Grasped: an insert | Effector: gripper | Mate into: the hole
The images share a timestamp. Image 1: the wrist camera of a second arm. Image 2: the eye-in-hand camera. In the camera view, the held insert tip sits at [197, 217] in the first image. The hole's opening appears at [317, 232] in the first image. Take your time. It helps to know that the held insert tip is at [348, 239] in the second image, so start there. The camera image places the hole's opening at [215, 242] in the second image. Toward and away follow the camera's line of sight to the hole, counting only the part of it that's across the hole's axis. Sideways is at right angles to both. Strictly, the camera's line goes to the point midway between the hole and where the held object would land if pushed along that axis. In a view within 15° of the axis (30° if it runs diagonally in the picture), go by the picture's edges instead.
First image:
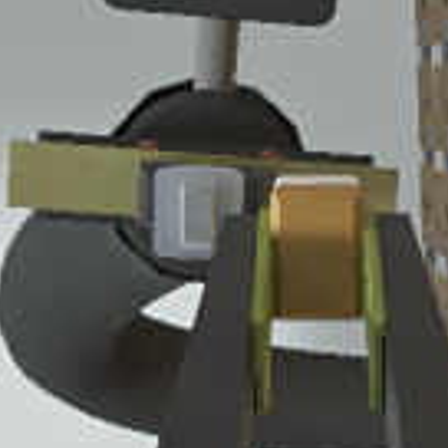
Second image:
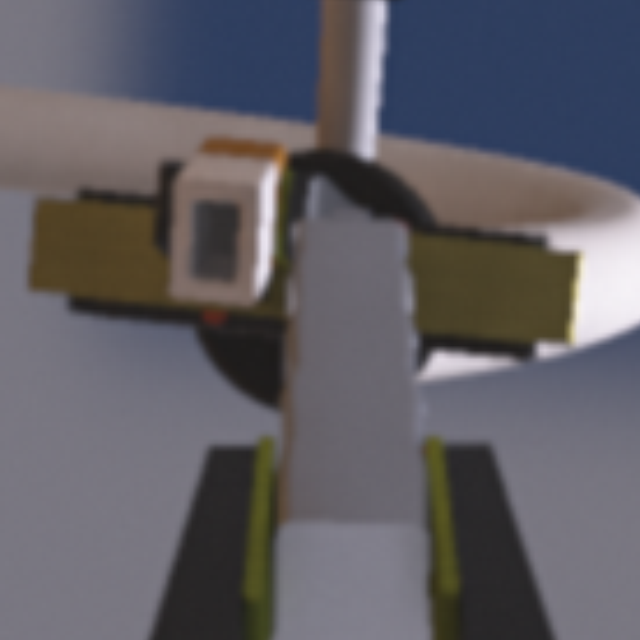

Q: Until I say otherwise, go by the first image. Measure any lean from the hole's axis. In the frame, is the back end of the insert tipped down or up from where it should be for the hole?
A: down

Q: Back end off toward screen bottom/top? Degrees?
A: Toward screen bottom, 3°

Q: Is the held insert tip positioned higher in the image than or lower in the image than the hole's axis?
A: Higher

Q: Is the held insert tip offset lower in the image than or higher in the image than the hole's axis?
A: Higher

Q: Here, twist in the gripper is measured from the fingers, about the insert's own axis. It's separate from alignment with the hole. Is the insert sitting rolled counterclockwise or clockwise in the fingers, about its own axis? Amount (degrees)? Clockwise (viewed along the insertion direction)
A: Clockwise, 2 degrees

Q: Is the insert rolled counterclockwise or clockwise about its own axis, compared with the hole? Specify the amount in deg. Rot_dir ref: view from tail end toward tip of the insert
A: Counterclockwise, 3 degrees

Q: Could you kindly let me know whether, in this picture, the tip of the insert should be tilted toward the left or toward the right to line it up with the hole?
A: The tip should be tilted toward the left.

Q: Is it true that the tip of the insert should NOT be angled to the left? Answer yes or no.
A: no
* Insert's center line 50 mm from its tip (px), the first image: [201, 204]
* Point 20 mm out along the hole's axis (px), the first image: [317, 216]
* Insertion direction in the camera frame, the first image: [0.04, 0.14, -0.99]
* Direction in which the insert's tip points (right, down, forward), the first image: [0.13, 0.09, -0.99]
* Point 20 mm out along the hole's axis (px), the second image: [188, 292]
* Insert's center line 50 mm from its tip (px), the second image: [349, 421]
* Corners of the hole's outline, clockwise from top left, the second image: [195, 199], [241, 204], [236, 284], [191, 279]
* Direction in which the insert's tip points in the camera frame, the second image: [-0.02, -0.46, 0.89]
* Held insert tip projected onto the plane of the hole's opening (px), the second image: [348, 238]
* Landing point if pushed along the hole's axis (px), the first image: [197, 217]
